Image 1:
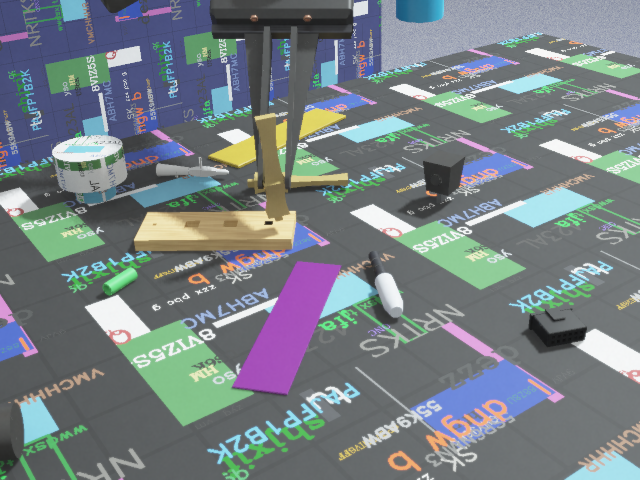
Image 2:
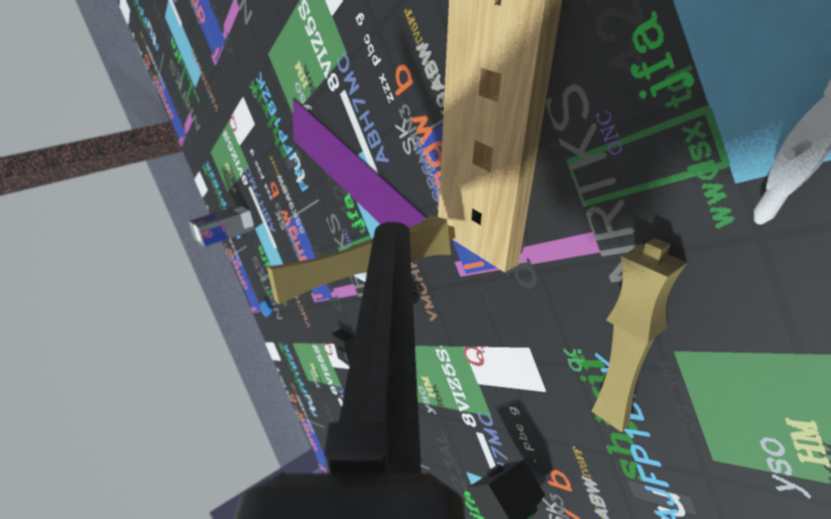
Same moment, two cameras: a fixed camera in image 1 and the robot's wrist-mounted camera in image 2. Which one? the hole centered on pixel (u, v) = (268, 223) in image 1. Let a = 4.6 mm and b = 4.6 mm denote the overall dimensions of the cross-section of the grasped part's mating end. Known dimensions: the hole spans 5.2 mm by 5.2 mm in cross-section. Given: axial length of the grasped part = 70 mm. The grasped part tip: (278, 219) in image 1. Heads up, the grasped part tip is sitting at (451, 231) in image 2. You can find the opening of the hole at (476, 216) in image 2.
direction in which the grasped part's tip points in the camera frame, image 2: [0.84, -0.27, 0.48]
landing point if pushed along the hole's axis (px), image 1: (279, 227)
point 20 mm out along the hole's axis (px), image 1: (266, 194)

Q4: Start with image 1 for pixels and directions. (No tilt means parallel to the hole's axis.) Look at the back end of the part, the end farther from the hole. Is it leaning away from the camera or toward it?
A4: Toward it

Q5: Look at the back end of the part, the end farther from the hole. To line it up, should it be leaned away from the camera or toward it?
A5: Away

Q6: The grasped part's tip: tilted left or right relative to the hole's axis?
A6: right

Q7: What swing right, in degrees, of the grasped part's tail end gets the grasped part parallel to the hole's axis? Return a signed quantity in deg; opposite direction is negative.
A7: 3

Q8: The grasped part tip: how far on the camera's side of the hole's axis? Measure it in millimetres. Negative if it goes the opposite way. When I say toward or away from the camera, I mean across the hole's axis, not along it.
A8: 7.2

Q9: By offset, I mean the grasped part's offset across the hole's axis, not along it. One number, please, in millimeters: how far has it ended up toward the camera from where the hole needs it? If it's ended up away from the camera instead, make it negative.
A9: +7.2 mm
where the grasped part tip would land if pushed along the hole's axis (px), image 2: (463, 226)
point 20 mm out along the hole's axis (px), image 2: (435, 234)
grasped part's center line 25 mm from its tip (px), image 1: (274, 184)

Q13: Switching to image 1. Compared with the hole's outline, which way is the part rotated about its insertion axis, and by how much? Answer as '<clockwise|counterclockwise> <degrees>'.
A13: counterclockwise 18

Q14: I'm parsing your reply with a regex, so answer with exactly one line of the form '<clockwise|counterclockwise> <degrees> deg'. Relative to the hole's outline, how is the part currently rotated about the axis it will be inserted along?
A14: counterclockwise 18 deg

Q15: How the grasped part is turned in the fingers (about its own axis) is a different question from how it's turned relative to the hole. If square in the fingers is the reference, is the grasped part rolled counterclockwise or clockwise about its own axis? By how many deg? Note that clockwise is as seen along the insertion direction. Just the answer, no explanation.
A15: 18° counterclockwise
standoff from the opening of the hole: 6.1 mm
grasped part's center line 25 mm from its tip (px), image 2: (395, 248)

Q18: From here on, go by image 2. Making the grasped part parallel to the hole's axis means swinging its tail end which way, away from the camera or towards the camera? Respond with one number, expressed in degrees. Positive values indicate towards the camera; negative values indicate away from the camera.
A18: 3

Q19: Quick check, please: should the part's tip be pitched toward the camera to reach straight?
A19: No
